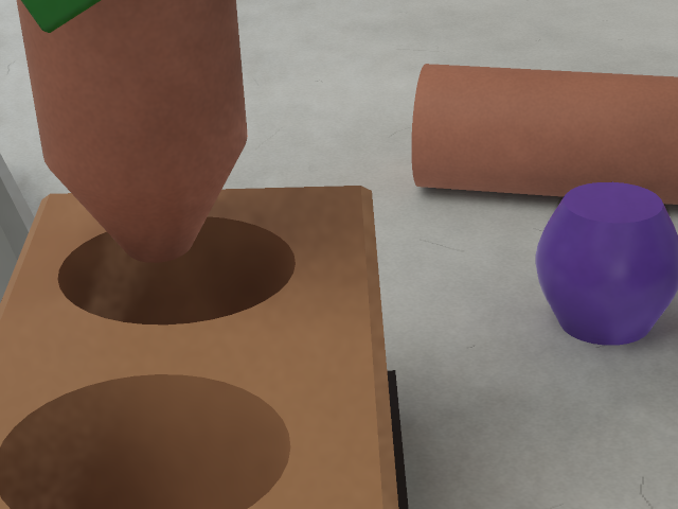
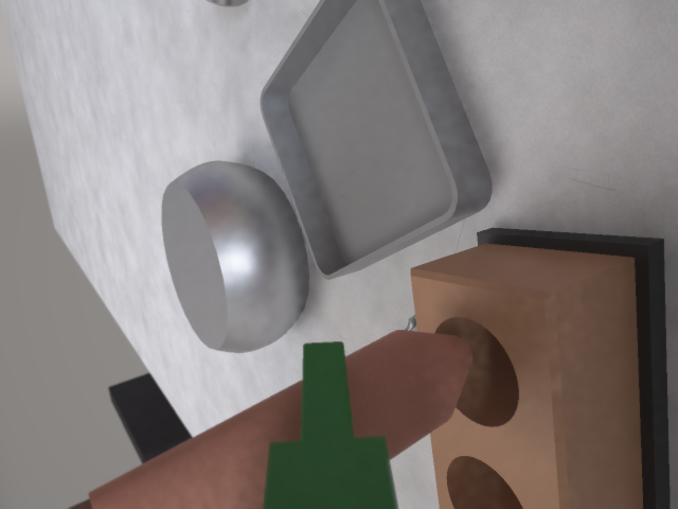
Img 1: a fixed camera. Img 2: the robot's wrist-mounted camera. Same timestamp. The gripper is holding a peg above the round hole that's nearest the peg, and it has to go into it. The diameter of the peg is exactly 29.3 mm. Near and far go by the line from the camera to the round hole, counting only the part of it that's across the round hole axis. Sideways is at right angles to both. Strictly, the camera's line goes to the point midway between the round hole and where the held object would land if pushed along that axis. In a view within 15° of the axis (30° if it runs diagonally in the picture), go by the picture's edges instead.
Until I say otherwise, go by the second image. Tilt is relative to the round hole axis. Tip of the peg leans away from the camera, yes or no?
No
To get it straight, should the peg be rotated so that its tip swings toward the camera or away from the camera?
Away from the camera
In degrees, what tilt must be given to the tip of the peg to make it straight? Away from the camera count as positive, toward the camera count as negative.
+4°
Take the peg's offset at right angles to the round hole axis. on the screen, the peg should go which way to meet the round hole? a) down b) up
a
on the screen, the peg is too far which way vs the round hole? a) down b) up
b
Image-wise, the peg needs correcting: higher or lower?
Lower
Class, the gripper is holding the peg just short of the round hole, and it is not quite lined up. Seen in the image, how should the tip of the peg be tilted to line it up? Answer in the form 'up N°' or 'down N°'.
down 5°
